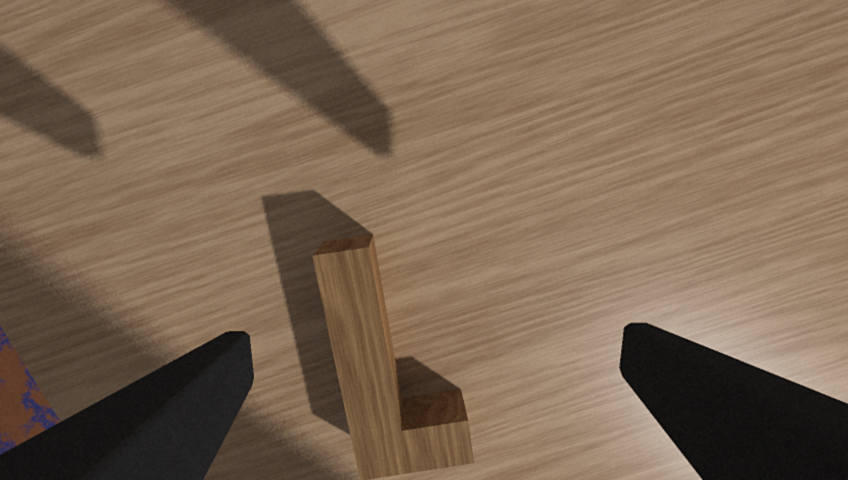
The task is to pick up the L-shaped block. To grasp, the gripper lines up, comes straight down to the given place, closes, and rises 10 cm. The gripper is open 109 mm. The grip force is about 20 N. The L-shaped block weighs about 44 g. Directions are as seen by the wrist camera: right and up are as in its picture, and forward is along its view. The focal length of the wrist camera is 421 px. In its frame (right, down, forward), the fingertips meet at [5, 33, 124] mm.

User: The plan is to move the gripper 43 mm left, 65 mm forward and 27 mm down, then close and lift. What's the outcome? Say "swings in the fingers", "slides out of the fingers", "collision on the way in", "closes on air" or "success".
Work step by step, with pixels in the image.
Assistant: Open fingertips: [214, 376] and [459, 370]
Their height above the table: 13 mm
Way in: clear.
The fingers overlap it by 11 mm from their tips.
Width at the pads: 22 mm
Once gripped, the pads press on it head-on.
Weight: about 44 g
Center of mass: [382, 374], 6 mm horizontally from the middle of where it's gripped
The pads can hold that.
Answer: success

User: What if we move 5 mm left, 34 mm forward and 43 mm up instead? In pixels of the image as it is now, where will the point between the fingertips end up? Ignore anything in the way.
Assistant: [424, 213]

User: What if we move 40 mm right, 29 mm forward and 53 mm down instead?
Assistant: [548, 475]

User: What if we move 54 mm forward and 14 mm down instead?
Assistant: [435, 350]

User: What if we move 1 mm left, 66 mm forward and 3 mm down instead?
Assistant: [432, 320]
